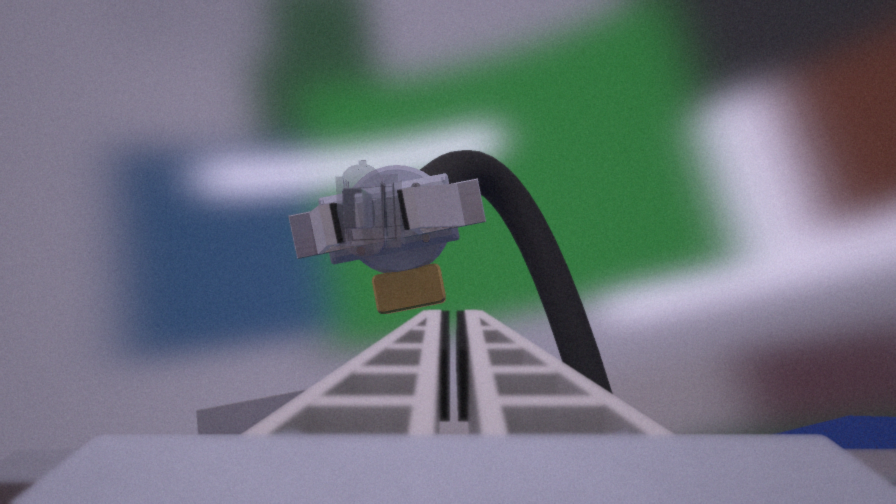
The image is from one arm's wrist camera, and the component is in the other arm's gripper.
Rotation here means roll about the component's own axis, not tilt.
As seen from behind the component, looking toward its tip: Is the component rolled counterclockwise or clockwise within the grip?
Counterclockwise

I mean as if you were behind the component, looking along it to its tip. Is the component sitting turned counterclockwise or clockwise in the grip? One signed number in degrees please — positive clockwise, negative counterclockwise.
-8

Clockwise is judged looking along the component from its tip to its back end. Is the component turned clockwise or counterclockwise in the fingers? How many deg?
Clockwise, 8°

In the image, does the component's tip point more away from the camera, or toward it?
Toward

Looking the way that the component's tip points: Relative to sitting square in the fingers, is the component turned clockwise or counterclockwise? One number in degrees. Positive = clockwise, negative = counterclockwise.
-8
